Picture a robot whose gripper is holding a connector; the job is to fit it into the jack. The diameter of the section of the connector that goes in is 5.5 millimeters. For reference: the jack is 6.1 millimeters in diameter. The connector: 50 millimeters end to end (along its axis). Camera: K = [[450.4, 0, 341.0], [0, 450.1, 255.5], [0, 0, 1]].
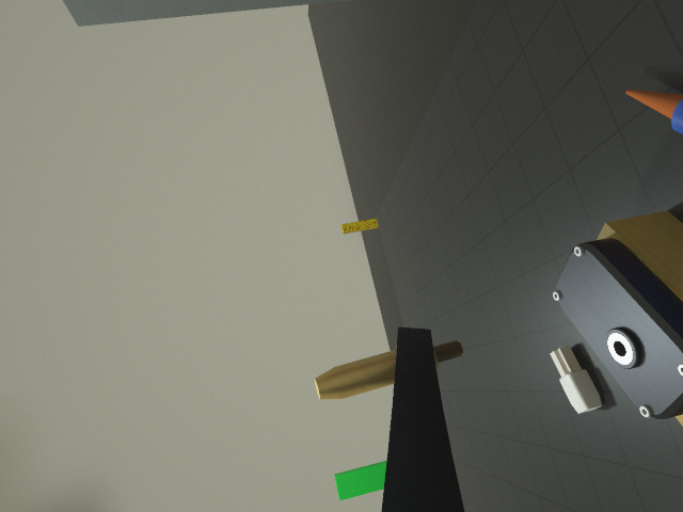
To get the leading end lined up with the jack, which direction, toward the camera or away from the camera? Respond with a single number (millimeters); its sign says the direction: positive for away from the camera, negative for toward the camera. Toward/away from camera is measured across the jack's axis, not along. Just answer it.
8.5
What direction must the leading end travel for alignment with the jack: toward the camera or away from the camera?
away
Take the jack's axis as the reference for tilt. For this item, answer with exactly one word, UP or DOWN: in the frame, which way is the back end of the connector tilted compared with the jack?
DOWN
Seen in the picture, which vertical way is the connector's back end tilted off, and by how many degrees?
Down, 3°
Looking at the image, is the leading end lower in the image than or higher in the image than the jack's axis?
higher
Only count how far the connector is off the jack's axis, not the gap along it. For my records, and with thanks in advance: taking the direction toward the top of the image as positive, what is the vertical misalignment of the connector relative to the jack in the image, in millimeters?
+12.8 mm
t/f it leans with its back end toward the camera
true
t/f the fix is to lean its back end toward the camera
false
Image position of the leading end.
(460, 347)
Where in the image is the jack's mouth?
(619, 348)
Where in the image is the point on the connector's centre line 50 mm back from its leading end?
(318, 388)
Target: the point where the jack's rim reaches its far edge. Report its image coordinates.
(614, 349)
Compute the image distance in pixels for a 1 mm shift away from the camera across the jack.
1.8
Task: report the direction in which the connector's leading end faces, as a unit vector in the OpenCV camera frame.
[0.95, -0.22, 0.20]
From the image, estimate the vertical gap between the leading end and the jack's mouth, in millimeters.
62.7 mm
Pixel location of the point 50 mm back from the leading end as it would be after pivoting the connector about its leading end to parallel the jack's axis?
(316, 380)
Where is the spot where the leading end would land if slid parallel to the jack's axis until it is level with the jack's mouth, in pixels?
(621, 310)
